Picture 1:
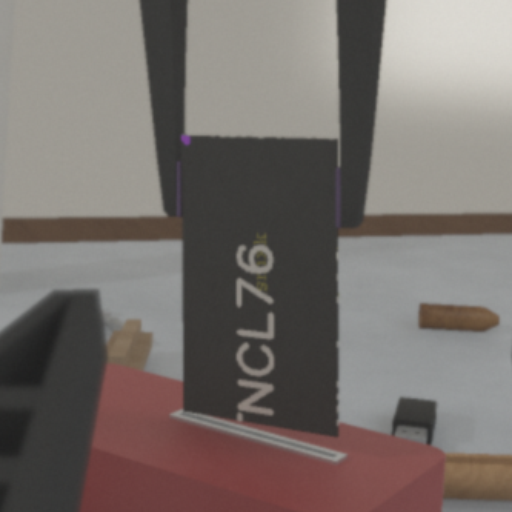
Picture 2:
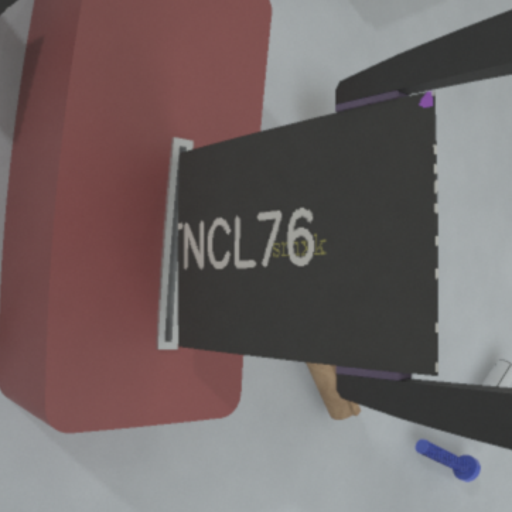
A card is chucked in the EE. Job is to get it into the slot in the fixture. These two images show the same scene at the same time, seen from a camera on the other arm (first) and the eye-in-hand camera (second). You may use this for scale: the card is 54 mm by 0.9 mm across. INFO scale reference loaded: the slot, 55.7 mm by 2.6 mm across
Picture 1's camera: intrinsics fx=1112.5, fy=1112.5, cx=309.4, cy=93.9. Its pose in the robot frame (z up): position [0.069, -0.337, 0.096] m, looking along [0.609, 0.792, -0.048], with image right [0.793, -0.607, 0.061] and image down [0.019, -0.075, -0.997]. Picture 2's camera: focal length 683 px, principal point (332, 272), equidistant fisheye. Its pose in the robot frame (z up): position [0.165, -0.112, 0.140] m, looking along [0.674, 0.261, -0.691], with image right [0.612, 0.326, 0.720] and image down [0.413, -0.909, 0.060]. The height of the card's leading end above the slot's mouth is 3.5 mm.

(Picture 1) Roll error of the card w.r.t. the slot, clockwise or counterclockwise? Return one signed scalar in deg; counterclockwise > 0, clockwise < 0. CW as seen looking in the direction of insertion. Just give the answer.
2
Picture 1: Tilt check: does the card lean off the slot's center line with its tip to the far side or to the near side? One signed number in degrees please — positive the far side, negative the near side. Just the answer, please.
-2
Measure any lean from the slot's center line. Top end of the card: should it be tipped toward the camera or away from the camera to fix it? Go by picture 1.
toward
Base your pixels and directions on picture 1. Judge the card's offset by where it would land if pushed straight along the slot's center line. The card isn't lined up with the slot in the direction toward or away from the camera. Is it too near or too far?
Too near
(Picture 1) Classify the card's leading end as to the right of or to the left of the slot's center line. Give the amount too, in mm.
0.7 mm right
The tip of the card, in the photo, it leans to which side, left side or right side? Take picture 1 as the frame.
right
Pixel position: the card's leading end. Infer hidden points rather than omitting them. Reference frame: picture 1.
(258, 424)
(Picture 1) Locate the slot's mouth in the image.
(255, 433)
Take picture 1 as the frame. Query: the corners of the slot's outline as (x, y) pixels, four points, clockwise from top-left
(178, 414), (183, 412), (337, 454), (333, 457)
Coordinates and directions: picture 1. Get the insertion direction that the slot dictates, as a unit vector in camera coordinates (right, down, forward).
[-0.06, 1.00, 0.05]
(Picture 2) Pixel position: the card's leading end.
(178, 249)
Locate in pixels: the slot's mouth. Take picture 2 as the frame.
(174, 244)
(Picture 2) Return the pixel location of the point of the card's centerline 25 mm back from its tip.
(233, 245)
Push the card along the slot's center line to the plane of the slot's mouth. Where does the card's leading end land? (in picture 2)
(171, 248)
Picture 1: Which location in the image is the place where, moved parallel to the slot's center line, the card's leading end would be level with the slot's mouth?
(257, 435)
